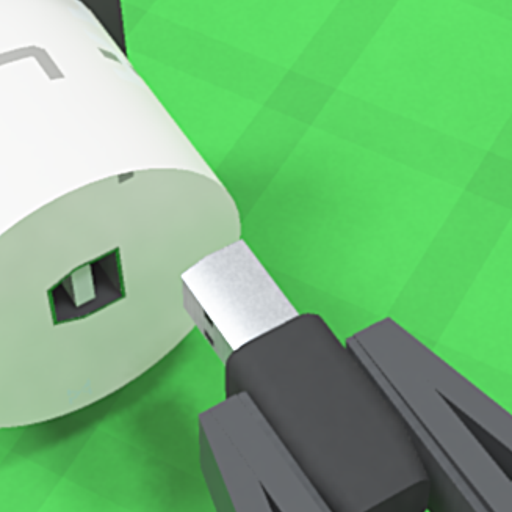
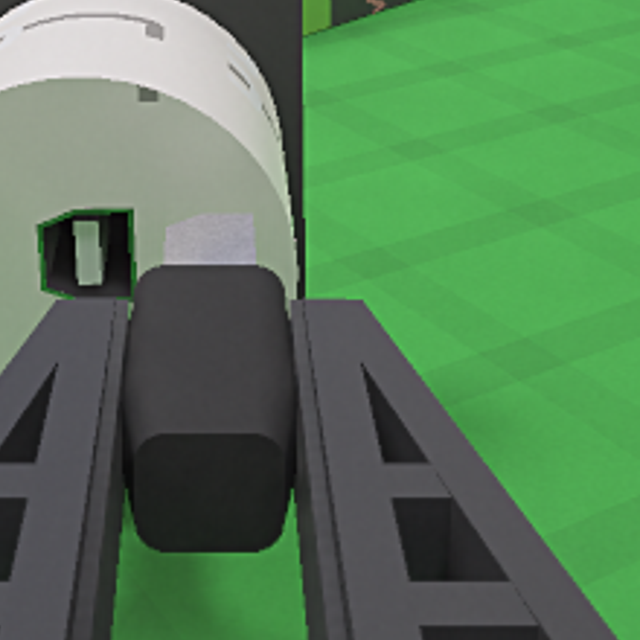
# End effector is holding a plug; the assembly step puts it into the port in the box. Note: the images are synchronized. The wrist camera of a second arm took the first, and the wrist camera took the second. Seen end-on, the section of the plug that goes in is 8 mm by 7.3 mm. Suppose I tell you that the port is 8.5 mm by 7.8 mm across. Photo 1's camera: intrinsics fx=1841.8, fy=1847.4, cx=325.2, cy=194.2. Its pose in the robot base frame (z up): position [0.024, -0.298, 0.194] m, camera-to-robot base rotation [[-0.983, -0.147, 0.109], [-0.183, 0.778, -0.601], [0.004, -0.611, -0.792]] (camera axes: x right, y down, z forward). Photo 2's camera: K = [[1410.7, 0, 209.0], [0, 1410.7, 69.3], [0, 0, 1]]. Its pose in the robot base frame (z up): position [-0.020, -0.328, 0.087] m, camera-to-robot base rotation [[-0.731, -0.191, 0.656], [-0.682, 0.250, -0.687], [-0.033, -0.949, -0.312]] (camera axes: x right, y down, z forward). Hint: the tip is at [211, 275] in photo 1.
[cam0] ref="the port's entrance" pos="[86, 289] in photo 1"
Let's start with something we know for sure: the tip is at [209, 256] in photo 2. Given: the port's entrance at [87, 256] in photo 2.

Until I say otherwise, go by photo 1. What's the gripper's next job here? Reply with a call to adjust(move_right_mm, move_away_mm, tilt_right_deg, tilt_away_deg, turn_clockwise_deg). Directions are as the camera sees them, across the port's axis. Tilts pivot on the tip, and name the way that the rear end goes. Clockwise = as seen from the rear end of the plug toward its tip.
adjust(-11.7, 0.2, 0, 0, -2)
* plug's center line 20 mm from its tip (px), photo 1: [312, 413]
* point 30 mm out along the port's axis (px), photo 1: [229, 501]
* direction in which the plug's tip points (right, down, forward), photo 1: [-0.54, -0.67, 0.51]
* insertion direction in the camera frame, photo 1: [-0.54, -0.67, 0.51]
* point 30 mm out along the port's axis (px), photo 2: [52, 442]
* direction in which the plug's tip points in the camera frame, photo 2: [0.00, -0.31, 0.95]
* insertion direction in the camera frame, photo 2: [0.00, -0.31, 0.95]
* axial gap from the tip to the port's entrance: 7.7 mm
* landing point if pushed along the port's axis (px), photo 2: [209, 218]
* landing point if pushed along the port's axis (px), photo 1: [175, 225]

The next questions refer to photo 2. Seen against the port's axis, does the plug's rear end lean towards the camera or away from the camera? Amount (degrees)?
0.0 degrees
